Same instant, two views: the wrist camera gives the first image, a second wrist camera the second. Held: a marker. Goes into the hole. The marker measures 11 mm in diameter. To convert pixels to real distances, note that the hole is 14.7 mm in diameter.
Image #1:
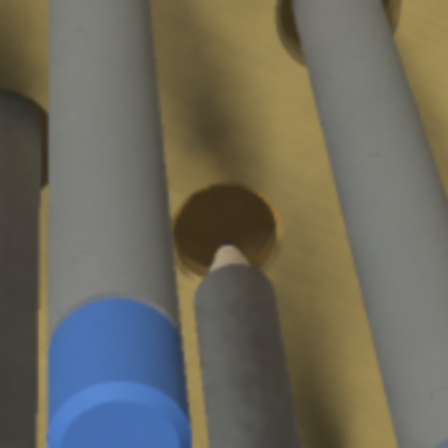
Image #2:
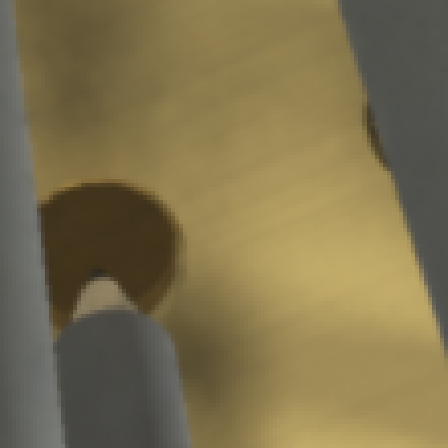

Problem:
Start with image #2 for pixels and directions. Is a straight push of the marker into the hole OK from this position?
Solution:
Yes. It's lined up and straight, so push it straight in.
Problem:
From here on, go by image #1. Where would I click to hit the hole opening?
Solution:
(225, 237)
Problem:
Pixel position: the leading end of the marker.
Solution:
(226, 242)
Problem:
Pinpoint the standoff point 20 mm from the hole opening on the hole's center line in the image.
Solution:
(235, 311)
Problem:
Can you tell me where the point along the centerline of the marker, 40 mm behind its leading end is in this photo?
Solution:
(248, 401)
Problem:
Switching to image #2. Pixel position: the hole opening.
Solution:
(96, 264)
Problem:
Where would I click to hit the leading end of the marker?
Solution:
(98, 273)
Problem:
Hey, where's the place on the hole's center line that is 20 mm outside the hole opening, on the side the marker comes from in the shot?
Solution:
(113, 382)
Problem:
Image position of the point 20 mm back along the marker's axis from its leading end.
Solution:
(114, 392)
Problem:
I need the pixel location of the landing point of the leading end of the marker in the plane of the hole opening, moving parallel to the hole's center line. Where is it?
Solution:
(96, 264)
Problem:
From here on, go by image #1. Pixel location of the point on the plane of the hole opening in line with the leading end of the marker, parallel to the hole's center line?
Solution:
(225, 237)
